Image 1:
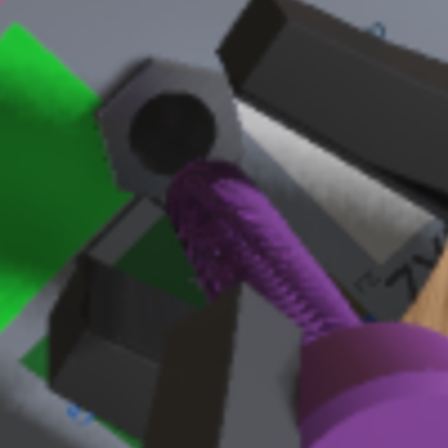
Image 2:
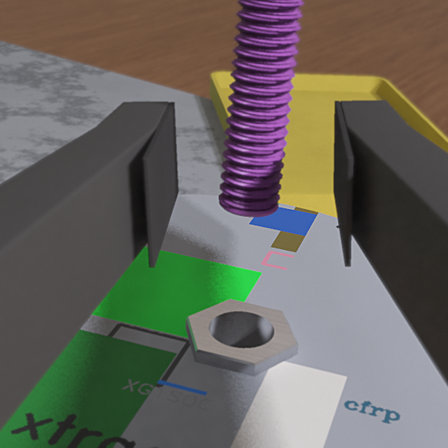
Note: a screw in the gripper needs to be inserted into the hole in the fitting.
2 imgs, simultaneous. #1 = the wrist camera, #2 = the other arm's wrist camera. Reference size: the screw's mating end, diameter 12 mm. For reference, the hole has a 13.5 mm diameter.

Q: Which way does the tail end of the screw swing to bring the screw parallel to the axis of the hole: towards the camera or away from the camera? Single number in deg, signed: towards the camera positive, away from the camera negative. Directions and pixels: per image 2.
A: 3

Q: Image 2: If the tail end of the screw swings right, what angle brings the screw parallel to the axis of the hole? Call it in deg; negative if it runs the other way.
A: -1

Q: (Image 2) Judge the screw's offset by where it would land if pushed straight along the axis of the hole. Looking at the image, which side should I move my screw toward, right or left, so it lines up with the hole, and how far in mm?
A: Right, 0.9 mm

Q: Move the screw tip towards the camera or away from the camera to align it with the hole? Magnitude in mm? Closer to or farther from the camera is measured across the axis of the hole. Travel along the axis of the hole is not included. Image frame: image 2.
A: away, 0.1 mm
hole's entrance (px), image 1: (173, 134)
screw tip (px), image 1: (209, 199)
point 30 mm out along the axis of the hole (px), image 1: (216, 199)
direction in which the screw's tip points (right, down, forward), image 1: [-0.30, -0.52, 0.80]
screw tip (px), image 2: (248, 206)
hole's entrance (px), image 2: (241, 329)
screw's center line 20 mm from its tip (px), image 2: (259, 106)
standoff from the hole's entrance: 27.9 mm
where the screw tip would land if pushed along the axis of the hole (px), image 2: (237, 329)
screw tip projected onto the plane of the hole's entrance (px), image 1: (170, 139)
